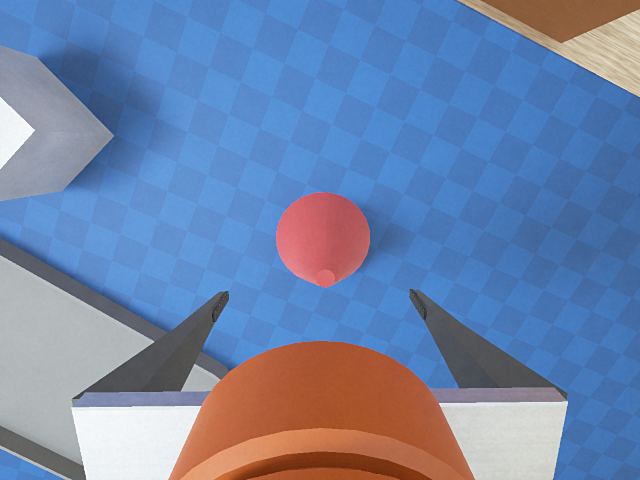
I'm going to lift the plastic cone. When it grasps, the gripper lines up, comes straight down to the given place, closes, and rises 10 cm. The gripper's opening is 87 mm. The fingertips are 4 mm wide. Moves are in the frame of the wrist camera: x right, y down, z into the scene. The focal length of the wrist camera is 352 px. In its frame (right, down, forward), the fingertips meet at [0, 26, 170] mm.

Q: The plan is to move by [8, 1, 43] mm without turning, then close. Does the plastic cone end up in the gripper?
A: No

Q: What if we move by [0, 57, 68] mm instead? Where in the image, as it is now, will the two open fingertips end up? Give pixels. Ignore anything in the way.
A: [255, 364] and [383, 362]

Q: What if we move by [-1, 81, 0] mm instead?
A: [227, 462] and [407, 460]

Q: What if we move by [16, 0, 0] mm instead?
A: [261, 295] and [441, 293]

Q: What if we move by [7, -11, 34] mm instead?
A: [256, 267] and [406, 265]

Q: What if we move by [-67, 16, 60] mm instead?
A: [149, 305] and [283, 304]

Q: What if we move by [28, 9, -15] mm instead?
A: [283, 321] and [480, 319]

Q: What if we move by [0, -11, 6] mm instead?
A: [232, 272] and [406, 270]

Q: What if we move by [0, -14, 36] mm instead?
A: [244, 261] and [393, 259]
